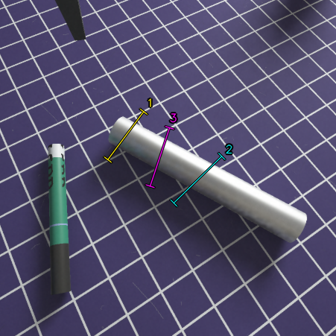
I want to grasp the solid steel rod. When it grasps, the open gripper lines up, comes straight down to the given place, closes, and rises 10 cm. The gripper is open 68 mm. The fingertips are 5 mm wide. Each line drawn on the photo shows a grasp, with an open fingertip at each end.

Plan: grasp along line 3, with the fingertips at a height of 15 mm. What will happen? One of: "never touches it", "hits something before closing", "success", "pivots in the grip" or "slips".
pivots in the grip
